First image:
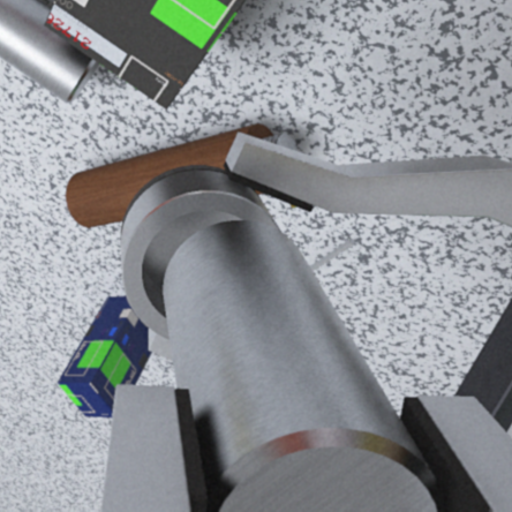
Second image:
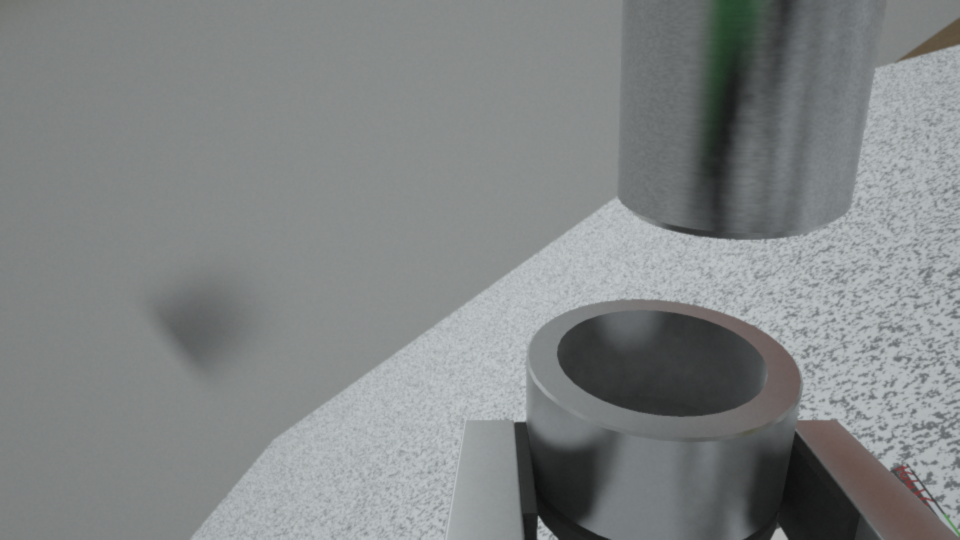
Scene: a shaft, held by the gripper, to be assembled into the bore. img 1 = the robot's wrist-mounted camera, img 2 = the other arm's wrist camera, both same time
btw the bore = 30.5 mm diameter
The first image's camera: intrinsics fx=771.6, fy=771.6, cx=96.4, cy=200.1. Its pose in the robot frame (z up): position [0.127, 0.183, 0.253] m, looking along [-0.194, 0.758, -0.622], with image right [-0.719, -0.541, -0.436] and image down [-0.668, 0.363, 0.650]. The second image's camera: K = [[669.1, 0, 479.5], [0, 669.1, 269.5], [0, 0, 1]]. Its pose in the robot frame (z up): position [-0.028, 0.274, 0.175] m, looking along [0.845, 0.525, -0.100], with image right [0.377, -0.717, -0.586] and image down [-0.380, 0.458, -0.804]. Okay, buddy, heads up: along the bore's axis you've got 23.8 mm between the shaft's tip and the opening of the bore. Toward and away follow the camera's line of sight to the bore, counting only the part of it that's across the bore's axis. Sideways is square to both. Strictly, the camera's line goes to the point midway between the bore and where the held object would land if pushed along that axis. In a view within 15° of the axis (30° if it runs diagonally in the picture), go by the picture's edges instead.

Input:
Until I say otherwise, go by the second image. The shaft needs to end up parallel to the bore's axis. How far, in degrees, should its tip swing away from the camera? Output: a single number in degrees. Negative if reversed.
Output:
-1
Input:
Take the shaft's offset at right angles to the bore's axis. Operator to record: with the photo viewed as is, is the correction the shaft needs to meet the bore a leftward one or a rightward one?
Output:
Leftward
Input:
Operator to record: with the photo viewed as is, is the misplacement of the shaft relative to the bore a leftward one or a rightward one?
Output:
Rightward
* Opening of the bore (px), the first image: [205, 271]
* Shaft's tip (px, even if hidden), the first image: [235, 285]
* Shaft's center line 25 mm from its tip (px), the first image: [256, 347]
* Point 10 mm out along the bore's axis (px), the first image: [211, 288]
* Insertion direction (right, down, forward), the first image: [0.02, -0.29, 0.96]
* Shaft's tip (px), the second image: [727, 203]
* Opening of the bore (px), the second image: [658, 356]
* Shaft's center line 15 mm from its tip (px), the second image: [738, 91]
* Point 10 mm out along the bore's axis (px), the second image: [664, 296]
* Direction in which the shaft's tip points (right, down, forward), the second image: [0.06, 0.91, 0.41]
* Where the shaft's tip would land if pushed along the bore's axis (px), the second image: [708, 355]
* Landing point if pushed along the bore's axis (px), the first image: [219, 244]
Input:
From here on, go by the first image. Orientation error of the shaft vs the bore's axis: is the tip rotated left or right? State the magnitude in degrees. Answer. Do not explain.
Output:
1° right
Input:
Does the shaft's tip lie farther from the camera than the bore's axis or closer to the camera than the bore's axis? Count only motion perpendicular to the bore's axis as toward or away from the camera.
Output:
Closer
